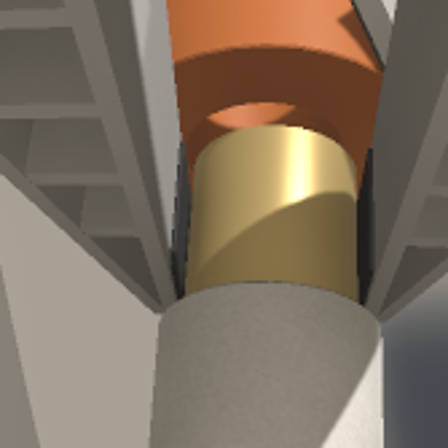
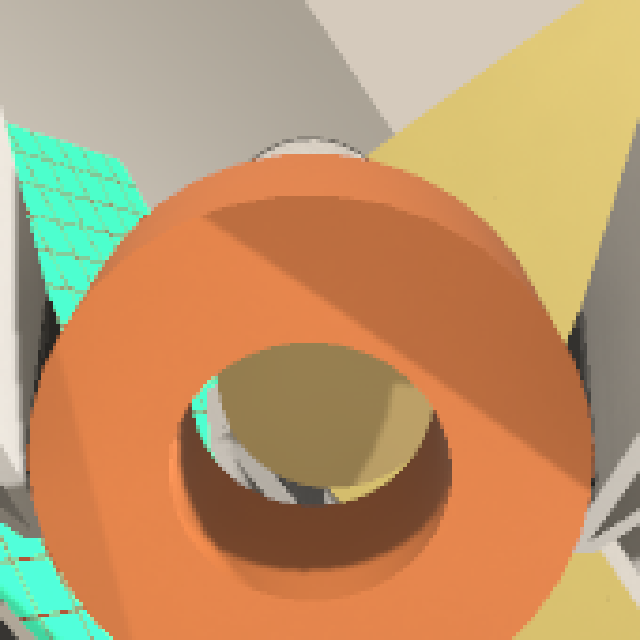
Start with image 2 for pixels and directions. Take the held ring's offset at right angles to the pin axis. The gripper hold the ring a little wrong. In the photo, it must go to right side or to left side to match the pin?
Right side

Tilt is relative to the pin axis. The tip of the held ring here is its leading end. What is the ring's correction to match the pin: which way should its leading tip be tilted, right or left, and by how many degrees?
Left, 2 degrees

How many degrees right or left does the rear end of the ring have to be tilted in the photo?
2° right.

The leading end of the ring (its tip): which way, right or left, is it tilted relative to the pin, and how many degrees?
Right, 2°

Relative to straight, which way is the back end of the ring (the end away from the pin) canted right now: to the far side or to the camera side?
Far side

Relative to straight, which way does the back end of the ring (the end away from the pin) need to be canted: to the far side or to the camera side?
Camera side
